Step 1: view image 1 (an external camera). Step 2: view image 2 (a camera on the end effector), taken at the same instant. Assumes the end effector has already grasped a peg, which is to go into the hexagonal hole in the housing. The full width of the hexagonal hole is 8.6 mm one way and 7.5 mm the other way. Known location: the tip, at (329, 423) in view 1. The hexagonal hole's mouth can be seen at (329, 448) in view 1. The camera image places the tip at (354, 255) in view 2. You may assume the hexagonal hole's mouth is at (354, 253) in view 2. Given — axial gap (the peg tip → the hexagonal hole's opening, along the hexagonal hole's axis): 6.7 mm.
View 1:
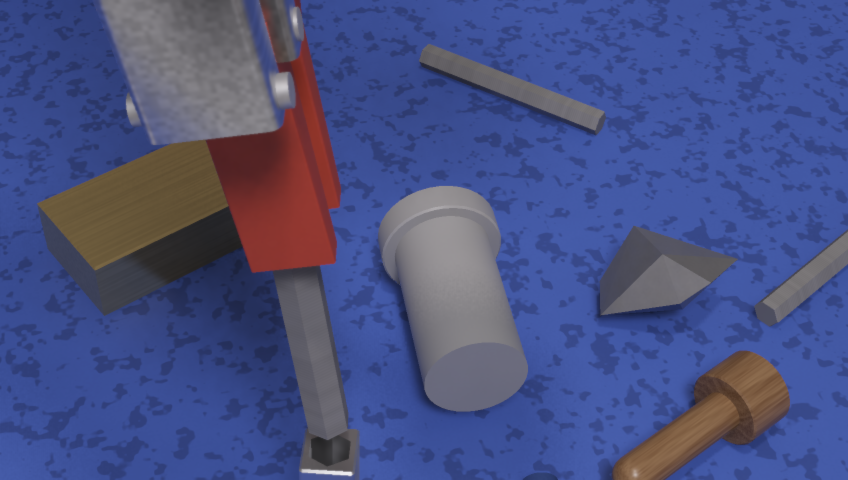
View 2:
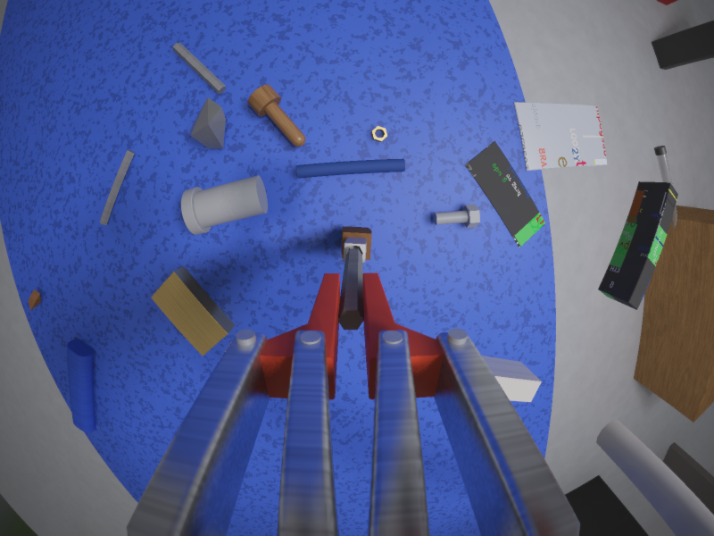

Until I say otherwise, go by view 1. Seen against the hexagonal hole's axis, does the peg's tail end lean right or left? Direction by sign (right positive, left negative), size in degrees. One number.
-7.5
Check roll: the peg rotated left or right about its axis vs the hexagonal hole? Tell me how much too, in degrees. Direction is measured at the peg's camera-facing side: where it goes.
2.9 degrees right
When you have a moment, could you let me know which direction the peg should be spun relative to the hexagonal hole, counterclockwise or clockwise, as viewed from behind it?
Clockwise
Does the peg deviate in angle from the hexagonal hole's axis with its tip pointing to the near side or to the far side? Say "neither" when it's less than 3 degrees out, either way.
neither
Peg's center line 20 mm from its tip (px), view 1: (312, 346)
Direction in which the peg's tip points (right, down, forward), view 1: [0.09, 0.76, 0.64]
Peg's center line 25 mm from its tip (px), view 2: (353, 273)
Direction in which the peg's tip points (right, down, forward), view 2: [0.01, -0.33, 0.94]
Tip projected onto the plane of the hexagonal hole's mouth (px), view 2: (354, 253)
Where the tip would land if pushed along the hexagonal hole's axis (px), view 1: (329, 448)
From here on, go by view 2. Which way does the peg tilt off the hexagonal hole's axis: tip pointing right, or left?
Left
